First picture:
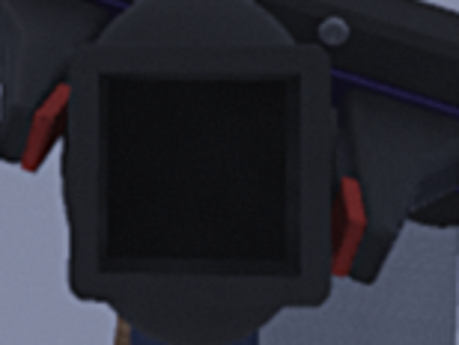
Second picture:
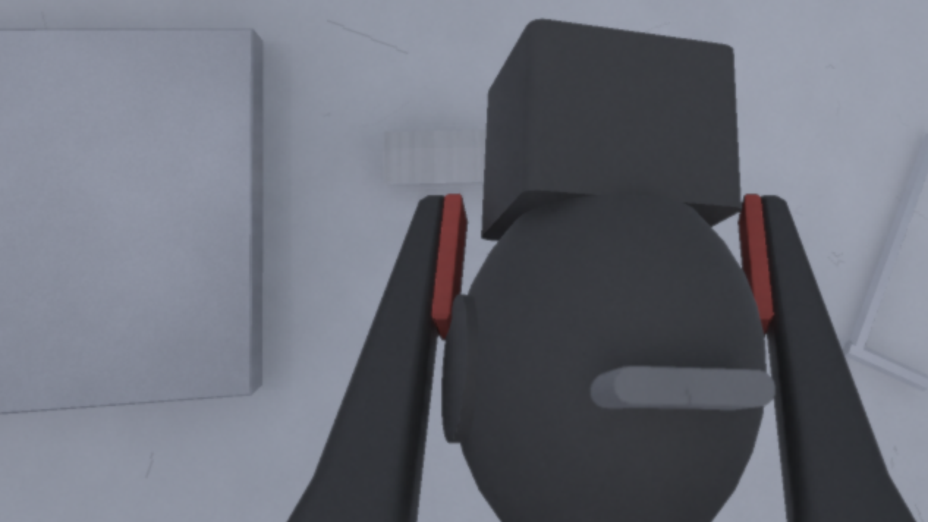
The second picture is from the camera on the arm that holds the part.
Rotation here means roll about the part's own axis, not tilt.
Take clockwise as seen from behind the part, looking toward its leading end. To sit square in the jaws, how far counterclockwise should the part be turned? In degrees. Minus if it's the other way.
18
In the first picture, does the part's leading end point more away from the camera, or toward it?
toward
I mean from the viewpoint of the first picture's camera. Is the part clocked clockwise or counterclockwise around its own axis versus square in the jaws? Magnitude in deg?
counterclockwise, 18 degrees
